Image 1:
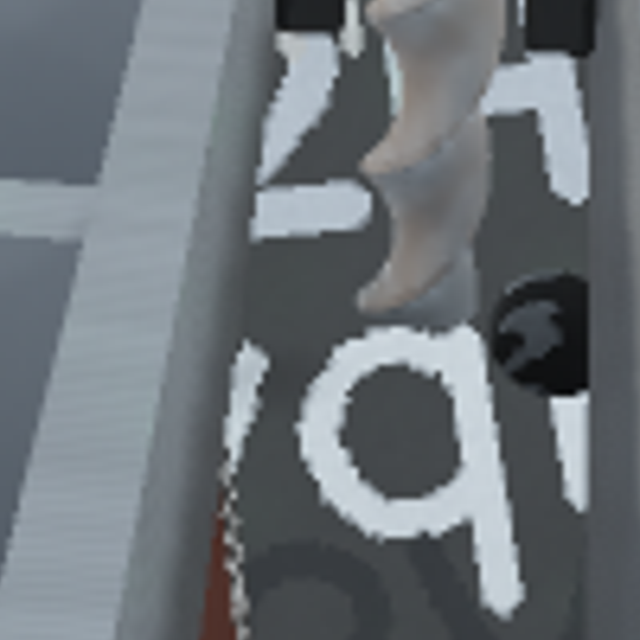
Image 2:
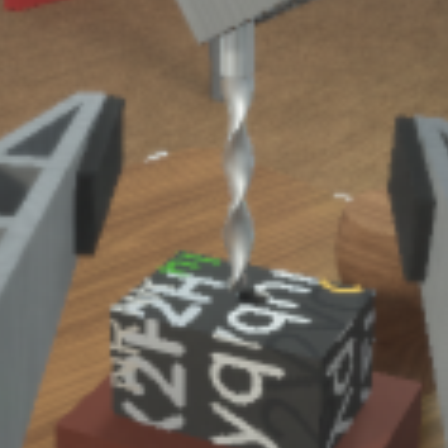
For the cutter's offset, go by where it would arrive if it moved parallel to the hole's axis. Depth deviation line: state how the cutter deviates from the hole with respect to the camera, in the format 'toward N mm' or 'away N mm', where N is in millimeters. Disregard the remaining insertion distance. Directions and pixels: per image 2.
toward 6.8 mm

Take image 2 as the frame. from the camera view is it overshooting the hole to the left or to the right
to the left

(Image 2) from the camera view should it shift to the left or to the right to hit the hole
to the right

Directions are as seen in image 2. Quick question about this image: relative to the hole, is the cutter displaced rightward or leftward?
It's displaced leftward.
